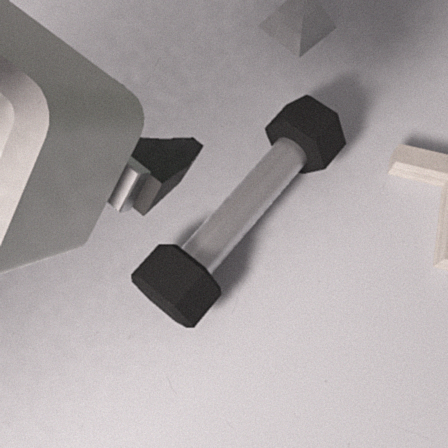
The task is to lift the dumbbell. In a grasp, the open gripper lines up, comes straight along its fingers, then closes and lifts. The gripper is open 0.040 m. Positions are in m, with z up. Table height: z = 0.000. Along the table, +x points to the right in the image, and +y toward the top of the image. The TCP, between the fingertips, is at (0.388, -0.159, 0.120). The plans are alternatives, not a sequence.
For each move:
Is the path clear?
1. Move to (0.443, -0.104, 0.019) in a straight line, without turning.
No
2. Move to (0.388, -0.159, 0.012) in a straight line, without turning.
No
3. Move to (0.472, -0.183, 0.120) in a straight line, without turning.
Yes
